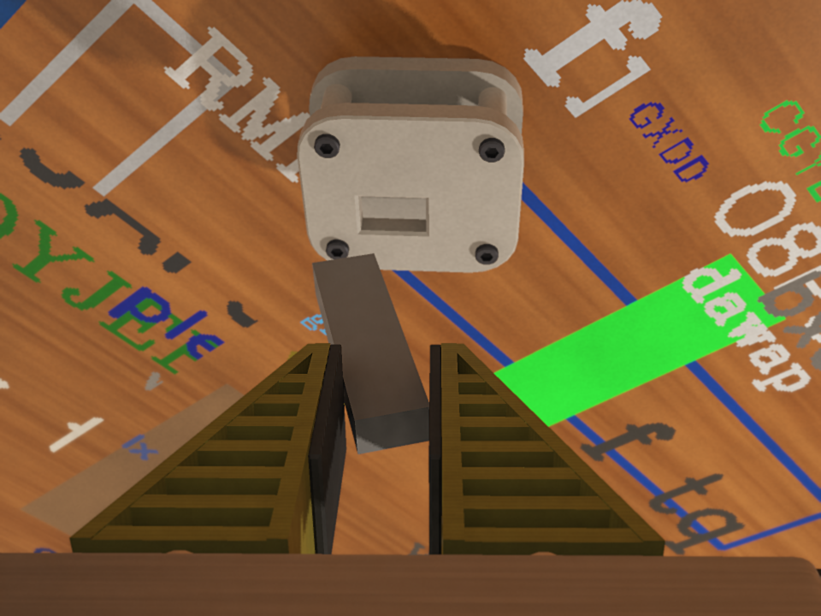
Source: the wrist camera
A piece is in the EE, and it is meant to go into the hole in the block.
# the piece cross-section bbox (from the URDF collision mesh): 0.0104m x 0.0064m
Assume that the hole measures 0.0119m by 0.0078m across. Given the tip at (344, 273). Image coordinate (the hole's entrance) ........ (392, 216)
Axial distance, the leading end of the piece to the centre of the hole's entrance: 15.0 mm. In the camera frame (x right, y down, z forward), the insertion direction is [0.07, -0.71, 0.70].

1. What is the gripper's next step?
Swing the piece's rear end 15° to the left and 12° away from the viewer, pivoting on its tip. Move the piece 7 mm to the right and 1 mm toward the viewer. Then slide it straight in.
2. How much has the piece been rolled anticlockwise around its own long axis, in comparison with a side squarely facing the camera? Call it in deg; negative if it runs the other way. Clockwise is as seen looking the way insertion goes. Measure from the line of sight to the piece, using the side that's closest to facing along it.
-10
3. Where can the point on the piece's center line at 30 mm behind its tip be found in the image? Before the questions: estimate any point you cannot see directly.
(380, 388)
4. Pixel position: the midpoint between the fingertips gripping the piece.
(387, 397)
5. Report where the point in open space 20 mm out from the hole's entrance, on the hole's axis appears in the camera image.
(382, 294)
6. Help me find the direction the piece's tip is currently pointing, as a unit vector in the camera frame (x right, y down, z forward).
[-0.23, -0.58, 0.78]
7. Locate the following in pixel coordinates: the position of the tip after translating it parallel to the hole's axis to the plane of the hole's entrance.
(354, 216)
